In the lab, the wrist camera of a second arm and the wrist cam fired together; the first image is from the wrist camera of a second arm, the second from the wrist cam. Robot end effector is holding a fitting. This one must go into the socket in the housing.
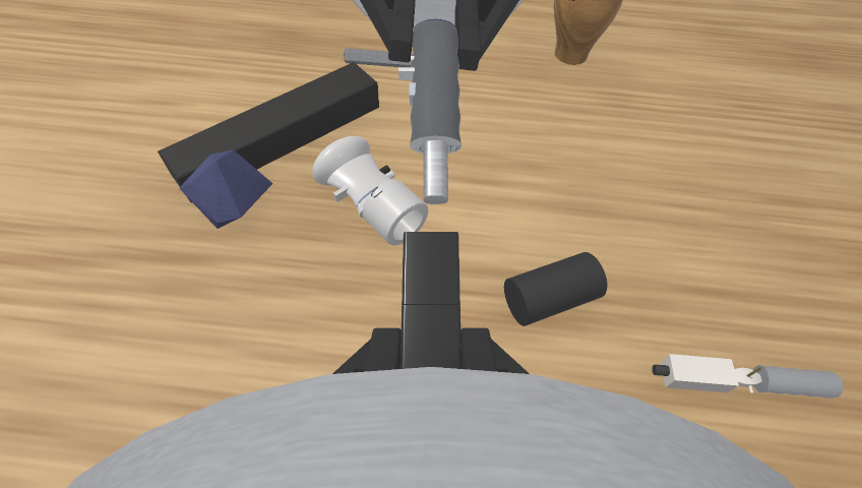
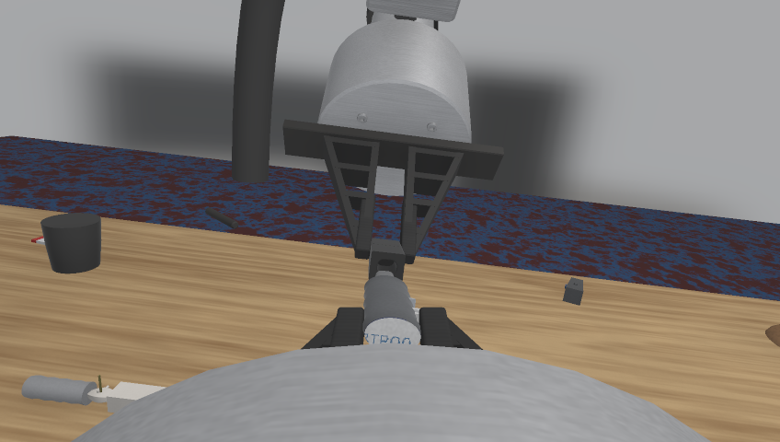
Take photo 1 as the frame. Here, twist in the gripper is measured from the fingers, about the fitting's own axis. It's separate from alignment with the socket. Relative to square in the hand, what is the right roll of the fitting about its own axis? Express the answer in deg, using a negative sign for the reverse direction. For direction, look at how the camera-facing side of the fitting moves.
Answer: -7

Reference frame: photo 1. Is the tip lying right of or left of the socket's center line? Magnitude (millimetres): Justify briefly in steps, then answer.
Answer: Tip at (435,200), socket at (430,241)
Gap along the axis ≈ 11.7 mm
Pushed straight in, it lands at (436,243)
Its miss has a component of 5.0 px right
Scale that way ≈ 4.18 px/mm
Offset = 5.0 / 4.18 = 1.2 mm
=> 1.2 mm right

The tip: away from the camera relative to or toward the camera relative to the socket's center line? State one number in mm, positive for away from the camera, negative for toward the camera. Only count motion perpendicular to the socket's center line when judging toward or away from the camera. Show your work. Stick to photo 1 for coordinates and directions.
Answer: Photo 1: tip at (435,200), socket at (430,241)
Photo 2: tip at (384,277), socket at (387,267)
Let g be the gap along the axis, d the offset away from photo 1's camera, and s the offset to the right in photo 1
s ≈ 1.2 mm
In photo 1 it looks 10.3 mm out along the axis: 0.92 g - 0.39 d = 10.3
In photo 2 it looks 3.2 mm out along the axis: 0.21 g + 0.93 d - 0.29 s = 3.2
Solving: g = 11.7 mm, d = 1.2 mm
=> 1.2

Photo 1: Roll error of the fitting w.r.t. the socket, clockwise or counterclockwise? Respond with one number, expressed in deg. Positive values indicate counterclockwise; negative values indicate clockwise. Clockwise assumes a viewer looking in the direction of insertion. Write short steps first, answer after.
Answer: Across its tip, its midline runs from (423,200) to (448,200)
Matched to the socket, that would run from (423,200) to (448,200)
So it's rolled about 0°
=> 0
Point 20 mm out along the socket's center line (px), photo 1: (430,168)
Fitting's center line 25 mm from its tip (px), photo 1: (435,117)
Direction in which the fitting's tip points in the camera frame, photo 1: [0.00, 0.92, -0.39]
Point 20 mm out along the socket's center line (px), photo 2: (389,280)
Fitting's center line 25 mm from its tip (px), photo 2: (387,297)
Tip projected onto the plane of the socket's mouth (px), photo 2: (383,270)

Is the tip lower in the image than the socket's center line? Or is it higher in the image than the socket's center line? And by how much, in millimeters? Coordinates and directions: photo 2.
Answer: 1.0 mm lower

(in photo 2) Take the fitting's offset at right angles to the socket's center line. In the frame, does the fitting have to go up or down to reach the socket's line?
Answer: It has to go up in the frame.
